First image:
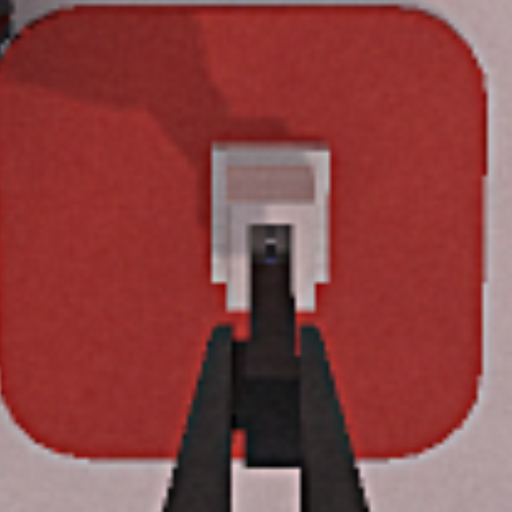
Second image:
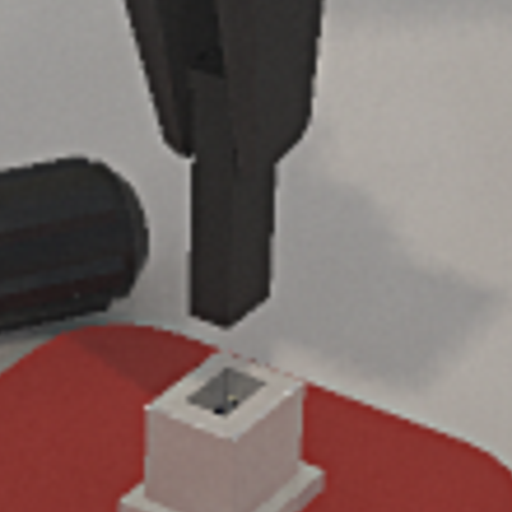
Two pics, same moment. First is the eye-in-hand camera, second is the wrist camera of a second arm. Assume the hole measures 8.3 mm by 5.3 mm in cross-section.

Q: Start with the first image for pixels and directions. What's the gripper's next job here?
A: It's lined up and straight, so slide it straight in.
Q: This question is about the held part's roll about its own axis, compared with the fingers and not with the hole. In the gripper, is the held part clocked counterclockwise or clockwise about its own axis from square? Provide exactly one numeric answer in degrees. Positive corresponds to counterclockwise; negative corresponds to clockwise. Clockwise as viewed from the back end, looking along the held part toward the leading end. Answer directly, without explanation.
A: 0
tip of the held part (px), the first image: (271, 294)
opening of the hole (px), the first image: (270, 256)
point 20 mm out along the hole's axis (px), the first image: (271, 333)
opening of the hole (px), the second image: (226, 391)
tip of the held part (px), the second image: (229, 308)
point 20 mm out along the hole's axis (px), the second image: (232, 227)
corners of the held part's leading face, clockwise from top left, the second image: (187, 317), (230, 285), (270, 299), (228, 332)
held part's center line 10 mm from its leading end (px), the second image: (232, 224)
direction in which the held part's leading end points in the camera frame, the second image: [0.00, 0.82, 0.58]
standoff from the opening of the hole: 10.3 mm
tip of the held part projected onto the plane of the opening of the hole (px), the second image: (226, 391)
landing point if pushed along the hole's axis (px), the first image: (270, 256)
